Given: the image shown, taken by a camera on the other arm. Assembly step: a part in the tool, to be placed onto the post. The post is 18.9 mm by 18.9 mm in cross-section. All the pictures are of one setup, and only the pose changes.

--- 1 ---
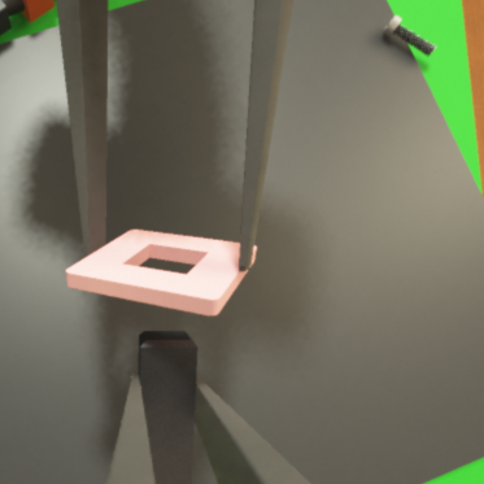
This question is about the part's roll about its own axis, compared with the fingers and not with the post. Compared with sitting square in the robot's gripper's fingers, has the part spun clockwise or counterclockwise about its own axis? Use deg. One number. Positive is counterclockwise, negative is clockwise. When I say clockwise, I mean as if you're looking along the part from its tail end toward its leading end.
-4.1
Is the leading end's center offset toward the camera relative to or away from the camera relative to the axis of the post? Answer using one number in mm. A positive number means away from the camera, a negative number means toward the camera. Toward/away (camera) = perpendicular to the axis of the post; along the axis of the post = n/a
4
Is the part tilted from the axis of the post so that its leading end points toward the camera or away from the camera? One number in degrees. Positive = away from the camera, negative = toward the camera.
18.1
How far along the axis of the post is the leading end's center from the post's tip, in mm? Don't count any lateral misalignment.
21 mm

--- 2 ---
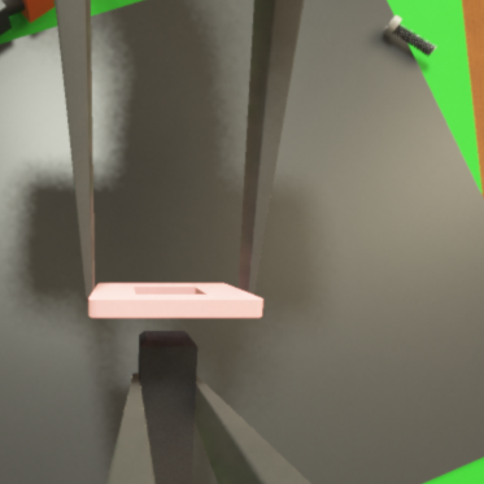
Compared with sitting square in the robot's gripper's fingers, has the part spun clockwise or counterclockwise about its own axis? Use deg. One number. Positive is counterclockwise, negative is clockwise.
0.0
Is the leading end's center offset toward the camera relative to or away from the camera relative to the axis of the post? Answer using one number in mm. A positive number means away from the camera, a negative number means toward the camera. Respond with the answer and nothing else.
0
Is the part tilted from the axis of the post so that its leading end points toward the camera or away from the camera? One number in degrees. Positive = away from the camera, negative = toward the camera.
0.0
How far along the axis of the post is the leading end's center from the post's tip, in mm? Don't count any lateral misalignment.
10 mm

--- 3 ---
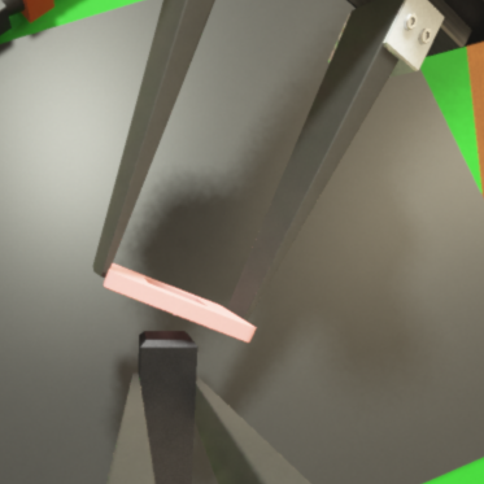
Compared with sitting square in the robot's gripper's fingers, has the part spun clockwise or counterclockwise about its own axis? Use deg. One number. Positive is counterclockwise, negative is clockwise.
-19.5
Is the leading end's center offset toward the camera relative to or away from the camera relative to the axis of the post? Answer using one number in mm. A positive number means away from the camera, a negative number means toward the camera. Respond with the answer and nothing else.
11
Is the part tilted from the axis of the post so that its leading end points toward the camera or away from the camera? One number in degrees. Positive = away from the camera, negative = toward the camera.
-2.4
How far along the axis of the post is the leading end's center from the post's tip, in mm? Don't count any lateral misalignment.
9 mm

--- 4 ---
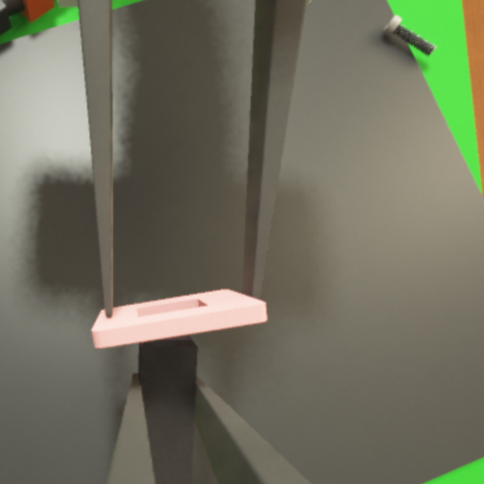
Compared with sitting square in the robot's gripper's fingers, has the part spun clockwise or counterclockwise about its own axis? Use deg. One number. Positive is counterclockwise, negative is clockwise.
-0.1
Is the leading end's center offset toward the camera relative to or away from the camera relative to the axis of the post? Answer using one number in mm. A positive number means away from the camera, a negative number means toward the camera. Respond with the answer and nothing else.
-2
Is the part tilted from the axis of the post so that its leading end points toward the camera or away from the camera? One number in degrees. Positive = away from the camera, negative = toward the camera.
-0.6
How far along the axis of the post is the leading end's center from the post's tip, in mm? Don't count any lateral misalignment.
5 mm

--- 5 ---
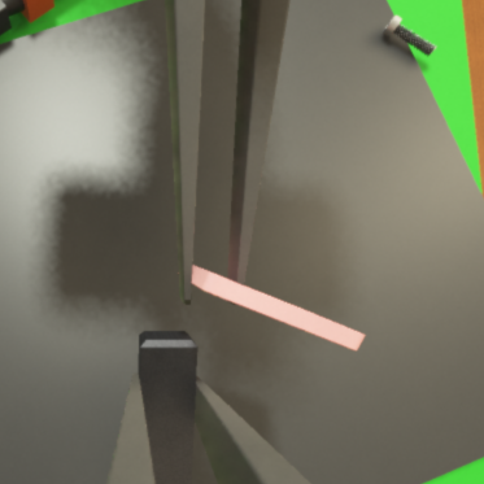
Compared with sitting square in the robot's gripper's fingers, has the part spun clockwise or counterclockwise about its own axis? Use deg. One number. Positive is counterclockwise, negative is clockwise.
1.2
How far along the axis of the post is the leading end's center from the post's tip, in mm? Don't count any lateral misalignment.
10 mm

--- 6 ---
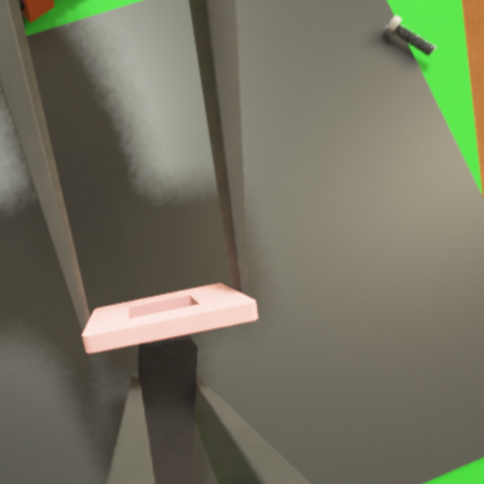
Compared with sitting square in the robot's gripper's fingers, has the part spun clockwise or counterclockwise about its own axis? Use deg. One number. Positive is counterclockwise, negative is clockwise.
0.0
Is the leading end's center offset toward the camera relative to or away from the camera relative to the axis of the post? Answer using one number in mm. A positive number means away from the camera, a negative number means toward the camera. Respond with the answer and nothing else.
-3
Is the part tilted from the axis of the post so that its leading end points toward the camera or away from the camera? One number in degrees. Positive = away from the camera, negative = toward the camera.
1.7
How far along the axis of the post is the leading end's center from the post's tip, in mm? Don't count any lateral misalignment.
5 mm

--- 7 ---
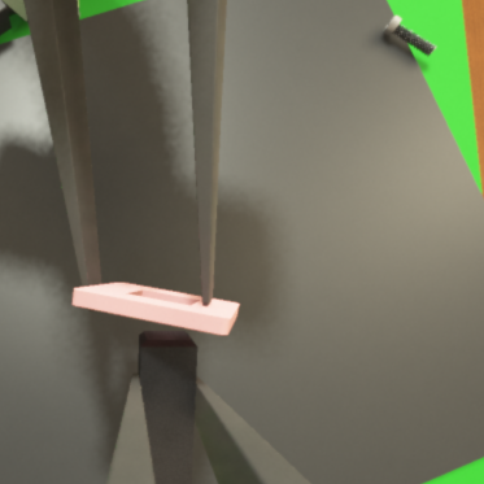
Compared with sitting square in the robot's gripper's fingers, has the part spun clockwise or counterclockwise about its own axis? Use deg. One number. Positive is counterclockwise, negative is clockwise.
0.5
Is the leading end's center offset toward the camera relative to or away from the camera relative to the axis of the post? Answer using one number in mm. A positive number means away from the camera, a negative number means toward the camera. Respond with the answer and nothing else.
7
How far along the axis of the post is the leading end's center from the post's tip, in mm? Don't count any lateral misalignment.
7 mm

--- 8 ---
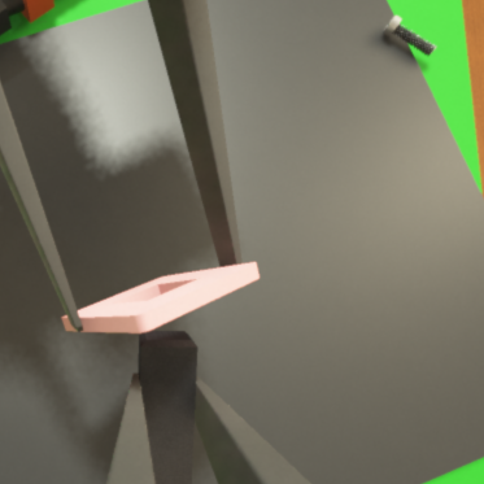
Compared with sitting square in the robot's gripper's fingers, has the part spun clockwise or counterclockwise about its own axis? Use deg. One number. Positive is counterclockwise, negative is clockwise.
18.2
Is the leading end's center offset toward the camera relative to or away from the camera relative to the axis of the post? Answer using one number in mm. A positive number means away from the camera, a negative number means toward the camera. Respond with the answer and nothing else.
0
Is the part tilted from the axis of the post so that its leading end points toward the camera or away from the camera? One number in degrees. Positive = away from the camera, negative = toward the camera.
2.3
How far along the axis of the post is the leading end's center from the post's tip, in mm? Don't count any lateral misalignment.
10 mm
